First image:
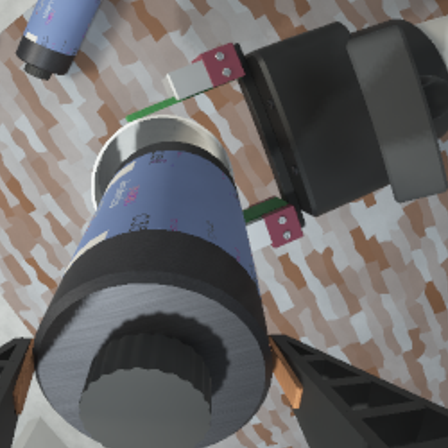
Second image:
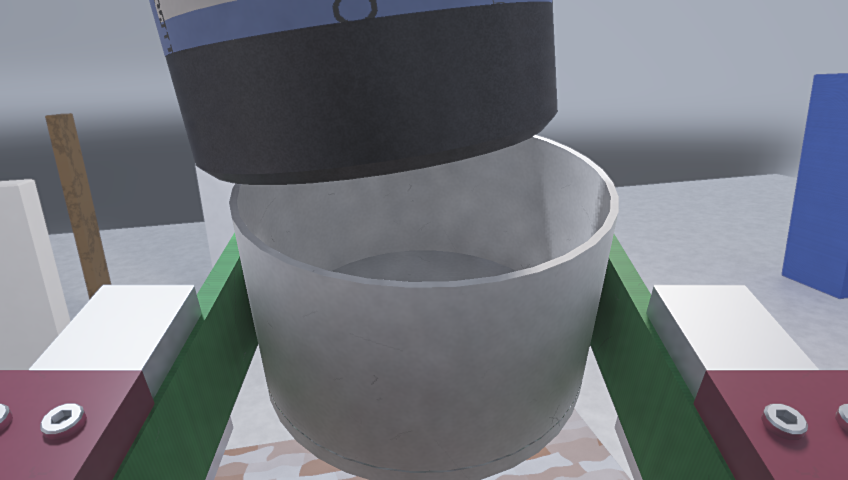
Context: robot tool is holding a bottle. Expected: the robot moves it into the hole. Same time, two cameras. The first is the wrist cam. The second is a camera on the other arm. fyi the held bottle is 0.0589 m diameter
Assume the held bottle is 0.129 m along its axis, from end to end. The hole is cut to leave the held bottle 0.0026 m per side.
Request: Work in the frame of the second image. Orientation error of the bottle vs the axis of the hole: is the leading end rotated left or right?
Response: right
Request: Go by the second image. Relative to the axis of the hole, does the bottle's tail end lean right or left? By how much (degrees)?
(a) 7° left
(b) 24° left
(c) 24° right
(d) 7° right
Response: a
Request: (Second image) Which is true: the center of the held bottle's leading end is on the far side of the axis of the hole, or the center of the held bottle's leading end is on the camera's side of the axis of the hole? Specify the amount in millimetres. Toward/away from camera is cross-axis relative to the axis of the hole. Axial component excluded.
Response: camera's side, 0.5 mm
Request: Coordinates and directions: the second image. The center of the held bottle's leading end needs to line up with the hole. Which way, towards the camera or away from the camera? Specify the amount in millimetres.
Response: away, 0.5 mm
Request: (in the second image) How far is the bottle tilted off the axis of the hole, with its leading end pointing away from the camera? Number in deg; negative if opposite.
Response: -11
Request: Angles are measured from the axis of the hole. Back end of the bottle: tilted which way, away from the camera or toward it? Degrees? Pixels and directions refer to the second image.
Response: Away from the camera, 11°
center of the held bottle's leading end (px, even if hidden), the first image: (172, 204)
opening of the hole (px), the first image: (163, 187)
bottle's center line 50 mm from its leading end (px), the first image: (166, 255)
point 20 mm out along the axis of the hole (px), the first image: (167, 194)
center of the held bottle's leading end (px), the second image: (380, 141)
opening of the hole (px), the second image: (424, 178)
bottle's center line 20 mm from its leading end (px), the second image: (360, 15)
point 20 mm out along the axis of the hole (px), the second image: (424, 63)
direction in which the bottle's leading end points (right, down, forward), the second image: [0.13, 0.93, 0.33]
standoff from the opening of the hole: 7.2 mm
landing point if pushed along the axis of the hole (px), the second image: (382, 180)
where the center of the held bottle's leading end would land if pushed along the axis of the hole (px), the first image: (171, 201)
